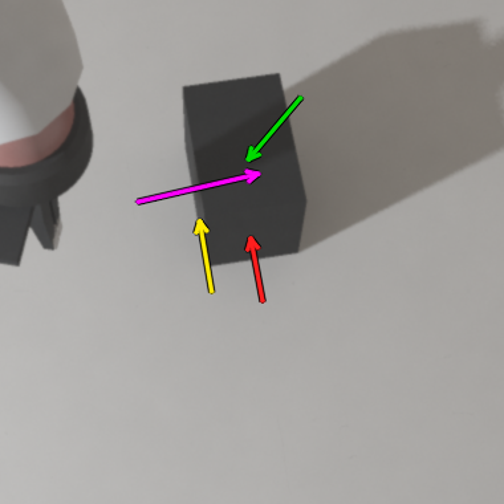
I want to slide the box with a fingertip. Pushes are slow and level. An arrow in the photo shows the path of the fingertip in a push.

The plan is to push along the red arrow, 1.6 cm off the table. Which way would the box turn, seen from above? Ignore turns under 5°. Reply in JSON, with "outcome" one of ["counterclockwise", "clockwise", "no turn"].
{"outcome": "no turn"}
